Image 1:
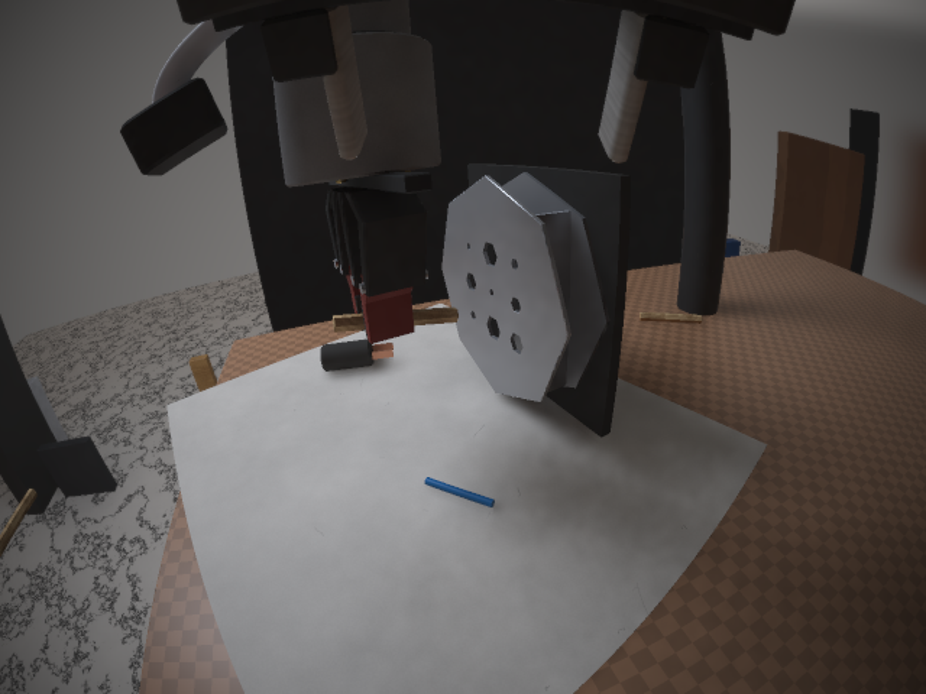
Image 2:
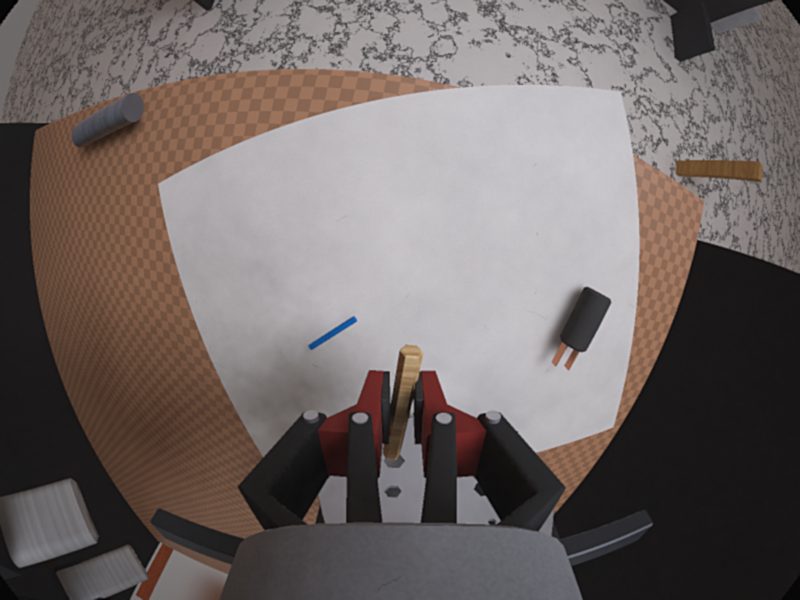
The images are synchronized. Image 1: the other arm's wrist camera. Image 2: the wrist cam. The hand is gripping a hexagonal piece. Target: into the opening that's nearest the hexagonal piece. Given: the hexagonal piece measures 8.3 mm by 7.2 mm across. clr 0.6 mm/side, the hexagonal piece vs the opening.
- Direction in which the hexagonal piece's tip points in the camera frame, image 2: [-0.13, 0.88, 0.45]
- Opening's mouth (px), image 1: (515, 305)
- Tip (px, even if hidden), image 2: (391, 454)
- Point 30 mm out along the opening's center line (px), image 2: (391, 458)

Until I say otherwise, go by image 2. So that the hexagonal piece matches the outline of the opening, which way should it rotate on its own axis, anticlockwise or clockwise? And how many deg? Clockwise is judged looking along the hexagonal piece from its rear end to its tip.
1° clockwise

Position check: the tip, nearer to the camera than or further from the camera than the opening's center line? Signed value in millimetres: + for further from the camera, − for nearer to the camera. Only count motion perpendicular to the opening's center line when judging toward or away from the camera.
-3.7
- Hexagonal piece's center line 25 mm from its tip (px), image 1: (409, 317)
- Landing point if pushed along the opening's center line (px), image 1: (515, 299)
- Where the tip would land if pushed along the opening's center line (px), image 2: (392, 496)

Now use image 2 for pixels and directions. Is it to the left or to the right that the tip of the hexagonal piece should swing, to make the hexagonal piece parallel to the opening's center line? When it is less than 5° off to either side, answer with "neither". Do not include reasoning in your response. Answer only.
Right

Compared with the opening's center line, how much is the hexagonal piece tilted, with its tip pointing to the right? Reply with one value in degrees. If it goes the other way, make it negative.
-7
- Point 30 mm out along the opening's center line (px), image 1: (468, 317)

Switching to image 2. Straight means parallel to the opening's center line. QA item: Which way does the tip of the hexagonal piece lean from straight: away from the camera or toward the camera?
The tip leans 8° away from the camera.

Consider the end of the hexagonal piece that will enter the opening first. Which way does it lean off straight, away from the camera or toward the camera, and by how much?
Away from the camera, 8°
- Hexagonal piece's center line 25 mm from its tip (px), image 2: (397, 422)
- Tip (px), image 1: (456, 314)
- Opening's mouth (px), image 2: (392, 491)
